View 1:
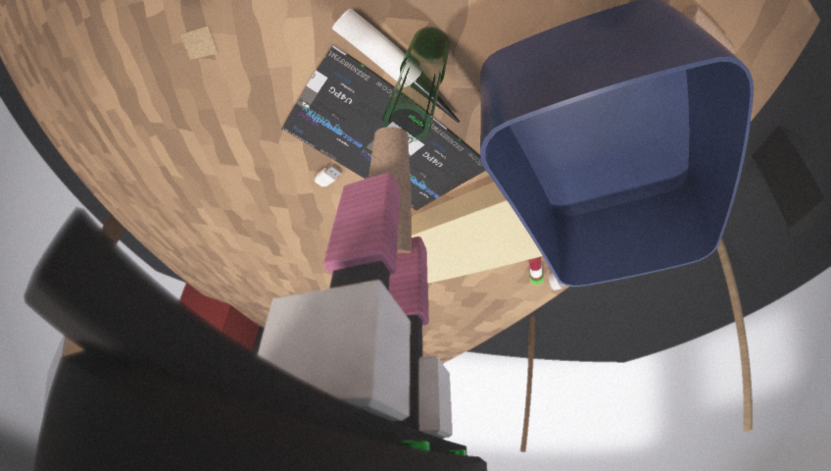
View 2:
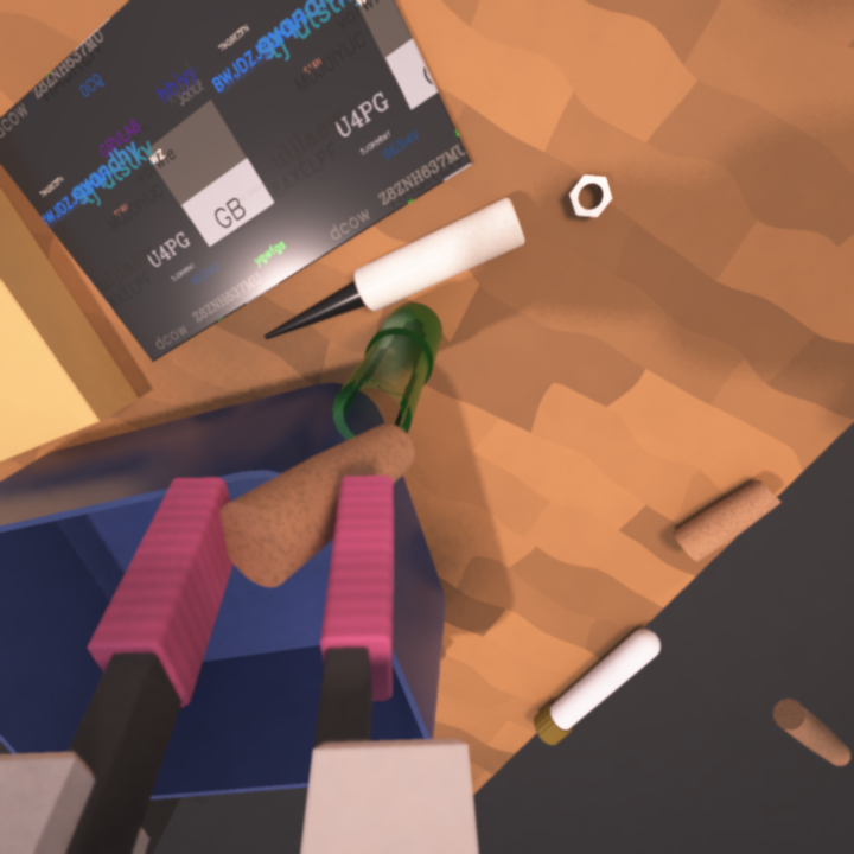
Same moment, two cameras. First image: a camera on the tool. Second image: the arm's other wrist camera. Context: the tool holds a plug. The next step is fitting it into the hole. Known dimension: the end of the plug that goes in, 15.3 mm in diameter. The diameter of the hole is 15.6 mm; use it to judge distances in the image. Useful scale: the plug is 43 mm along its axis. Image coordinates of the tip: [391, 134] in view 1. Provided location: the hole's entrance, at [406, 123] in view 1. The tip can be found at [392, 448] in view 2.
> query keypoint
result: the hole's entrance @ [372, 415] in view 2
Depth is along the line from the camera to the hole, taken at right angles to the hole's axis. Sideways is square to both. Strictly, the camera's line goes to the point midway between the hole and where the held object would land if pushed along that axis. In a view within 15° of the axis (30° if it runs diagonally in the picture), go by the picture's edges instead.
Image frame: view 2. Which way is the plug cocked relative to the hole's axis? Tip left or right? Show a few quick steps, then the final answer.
Tip at [392, 448]
30 mm back along its center line: [304, 509]
If it were straight, that would be at [365, 523]
The difference has a component of 62.6 px left
At about 5.49 px/mm, that's 62.6 / 5.49 = 11.4 mm
Its back end leans asin(11.4 / 30) = 22° that way, so its tip points right
Answer: Right
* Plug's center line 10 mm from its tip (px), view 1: [390, 159]
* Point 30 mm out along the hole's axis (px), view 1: [392, 174]
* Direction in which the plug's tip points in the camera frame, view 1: [0.01, -0.99, 0.15]
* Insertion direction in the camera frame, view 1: [0.15, -0.84, 0.52]
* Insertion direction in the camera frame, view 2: [0.10, -0.41, 0.90]
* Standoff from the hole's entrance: 17.4 mm
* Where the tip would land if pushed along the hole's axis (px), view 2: [402, 418]
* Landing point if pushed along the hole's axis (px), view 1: [400, 108]
